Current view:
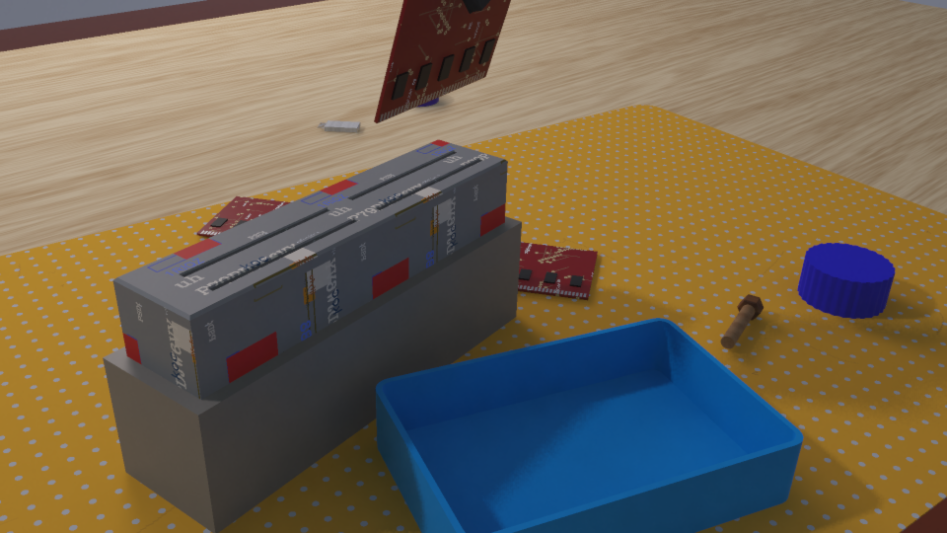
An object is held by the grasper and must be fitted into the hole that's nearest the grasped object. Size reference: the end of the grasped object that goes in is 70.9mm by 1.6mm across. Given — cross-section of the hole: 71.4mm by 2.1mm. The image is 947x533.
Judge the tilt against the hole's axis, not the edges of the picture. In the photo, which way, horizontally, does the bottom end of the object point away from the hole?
Left
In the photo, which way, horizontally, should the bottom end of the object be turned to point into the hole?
Right
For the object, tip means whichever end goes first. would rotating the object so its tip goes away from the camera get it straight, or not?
no
